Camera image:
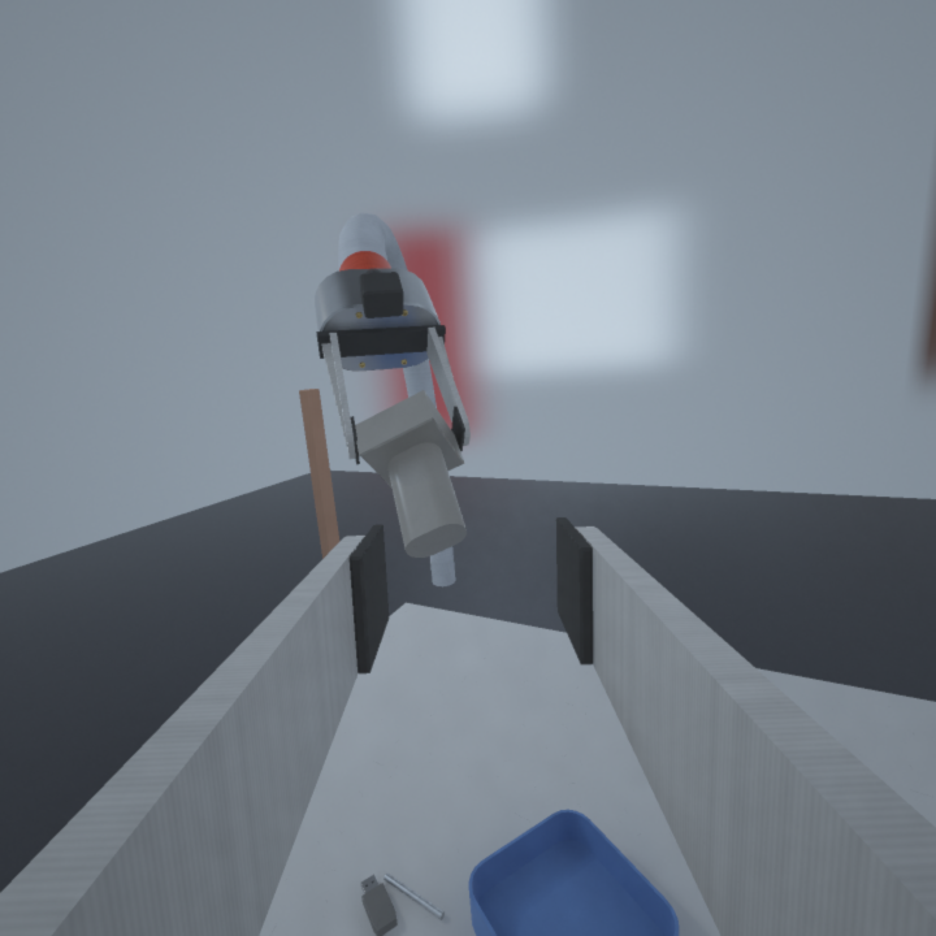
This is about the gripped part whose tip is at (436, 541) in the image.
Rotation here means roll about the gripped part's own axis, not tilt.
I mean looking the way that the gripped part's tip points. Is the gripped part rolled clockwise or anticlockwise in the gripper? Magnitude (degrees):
clockwise, 29°
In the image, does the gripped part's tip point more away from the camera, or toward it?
toward
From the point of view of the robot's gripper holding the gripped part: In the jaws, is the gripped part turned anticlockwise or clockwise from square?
clockwise
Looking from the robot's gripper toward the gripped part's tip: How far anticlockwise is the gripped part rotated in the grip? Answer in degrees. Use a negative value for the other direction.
-29
